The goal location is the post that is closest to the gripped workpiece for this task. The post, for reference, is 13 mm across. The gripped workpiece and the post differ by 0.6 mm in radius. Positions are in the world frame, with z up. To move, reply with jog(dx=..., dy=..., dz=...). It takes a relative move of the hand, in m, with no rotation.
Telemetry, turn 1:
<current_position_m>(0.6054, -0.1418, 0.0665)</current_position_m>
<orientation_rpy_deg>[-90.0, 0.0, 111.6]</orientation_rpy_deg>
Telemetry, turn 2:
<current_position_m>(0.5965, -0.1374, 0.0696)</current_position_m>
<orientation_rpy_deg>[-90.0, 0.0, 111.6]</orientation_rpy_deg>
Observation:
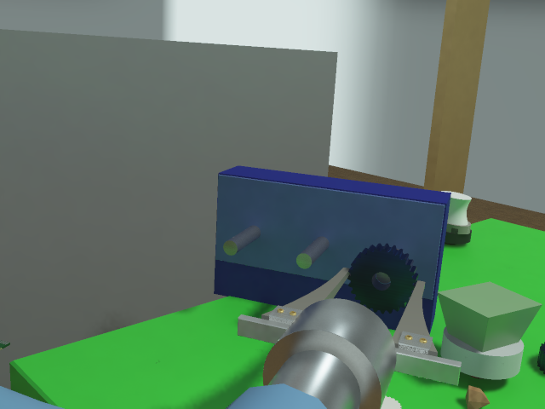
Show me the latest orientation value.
[-90.0, 0.0, 111.6]

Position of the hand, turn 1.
(0.6054, -0.1418, 0.0665)
